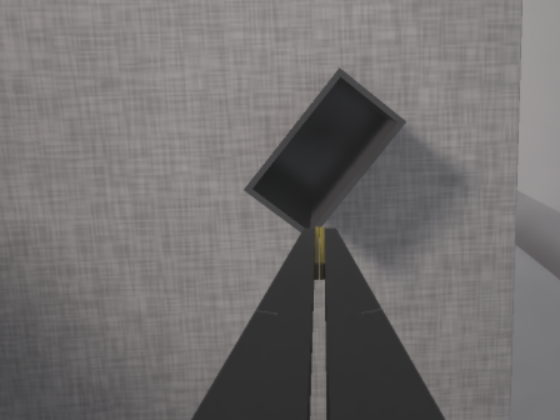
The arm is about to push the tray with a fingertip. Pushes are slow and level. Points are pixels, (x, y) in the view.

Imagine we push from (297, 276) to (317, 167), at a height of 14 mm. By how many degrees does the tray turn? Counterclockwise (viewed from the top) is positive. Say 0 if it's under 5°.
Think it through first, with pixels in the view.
In the view, it goes mostly up.
The center of mass is at (324, 147).
The push's line passes through the center of mass.
Pushing up, through the center of mass, slides it with almost no turn.
Answer: 0
